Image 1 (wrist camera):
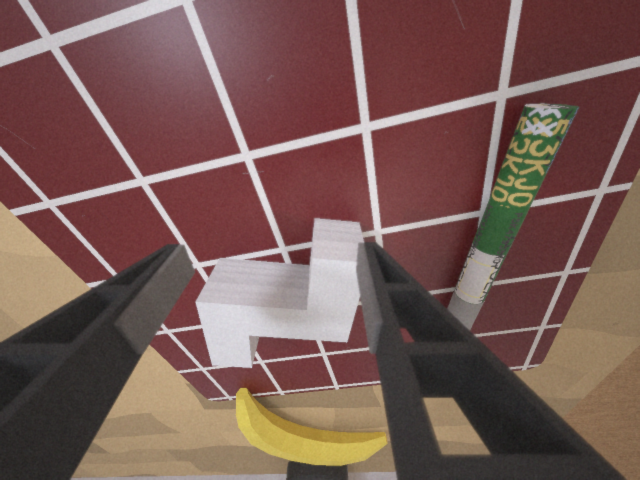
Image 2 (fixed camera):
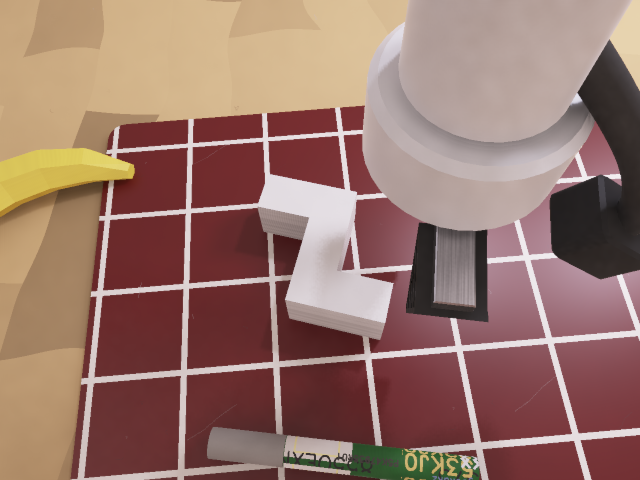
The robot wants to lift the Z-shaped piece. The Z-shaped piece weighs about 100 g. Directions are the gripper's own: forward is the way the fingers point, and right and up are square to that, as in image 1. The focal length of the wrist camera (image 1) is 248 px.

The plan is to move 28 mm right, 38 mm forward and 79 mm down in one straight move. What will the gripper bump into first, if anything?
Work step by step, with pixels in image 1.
Path of the gripper's tip: [273, 257] to [342, 316]
Height above the table: 48 mm to 10 mm
After 42 mm, a finger hits the Z-shaped piece at [243, 306].
Answer: The Z-shaped piece

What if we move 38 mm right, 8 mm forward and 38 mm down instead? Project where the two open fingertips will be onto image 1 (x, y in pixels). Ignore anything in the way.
[309, 312] and [434, 311]

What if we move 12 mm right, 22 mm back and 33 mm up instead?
[147, 193] and [446, 189]

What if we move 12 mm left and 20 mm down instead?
[177, 298] and [322, 298]

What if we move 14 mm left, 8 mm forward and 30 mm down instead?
[187, 301] and [317, 300]
